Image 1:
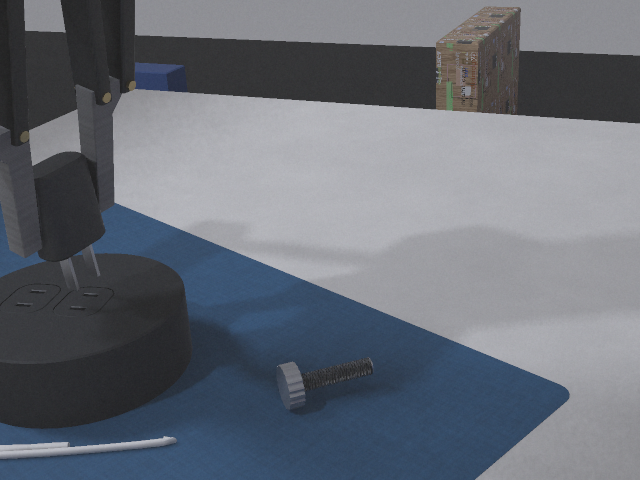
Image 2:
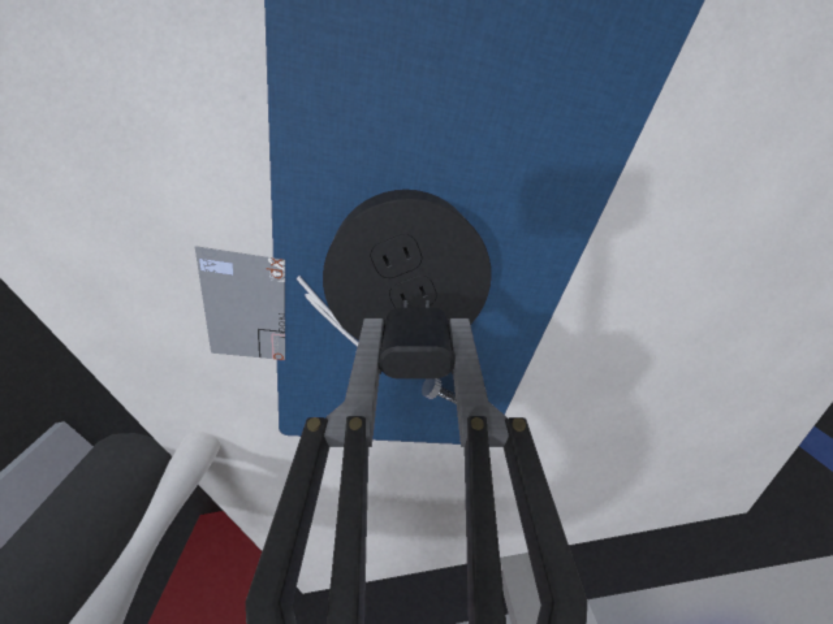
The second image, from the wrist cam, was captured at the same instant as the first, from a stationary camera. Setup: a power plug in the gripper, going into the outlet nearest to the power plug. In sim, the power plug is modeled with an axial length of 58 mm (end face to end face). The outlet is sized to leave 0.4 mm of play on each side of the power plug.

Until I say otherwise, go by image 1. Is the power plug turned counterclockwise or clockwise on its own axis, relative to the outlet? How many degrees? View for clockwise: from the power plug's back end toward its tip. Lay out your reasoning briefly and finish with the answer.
Across its tip, its midline runs from (72, 290) to (95, 274)
Matched to the outlet, that would run from (77, 290) to (91, 274)
So it's rolled about 21° clockwise
=> Clockwise, 21°

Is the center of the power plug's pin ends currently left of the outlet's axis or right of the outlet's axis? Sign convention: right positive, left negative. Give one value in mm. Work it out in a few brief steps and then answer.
Tip at (84, 282), outlet at (84, 301)
Gap along the axis ≈ 9.6 mm
Pushed straight in, it lands at (87, 300)
Its miss has a component of 3.8 px right
Scale that way ≈ 2.29 px/mm
Offset = 3.8 / 2.29 = 1.7 mm
=> 1.7

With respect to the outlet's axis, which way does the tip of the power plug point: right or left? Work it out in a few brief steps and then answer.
Tip at (84, 282)
50 mm back along its center line: (54, 181)
If it were straight, that would be at (65, 178)
The difference has a component of 11.1 px left
At about 2.44 px/mm, that's 11.1 / 2.44 = 4.5 mm
Its back end leans asin(4.5 / 50) = 5° that way, so its tip points right
=> Right
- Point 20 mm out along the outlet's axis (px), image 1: (76, 261)
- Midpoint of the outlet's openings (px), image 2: (413, 295)
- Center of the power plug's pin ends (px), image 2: (416, 304)
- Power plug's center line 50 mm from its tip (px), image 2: (416, 354)
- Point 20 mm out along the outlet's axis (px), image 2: (416, 311)
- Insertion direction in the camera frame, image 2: [-0.09, -0.51, 0.86]
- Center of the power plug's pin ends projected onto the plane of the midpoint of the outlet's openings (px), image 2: (415, 297)
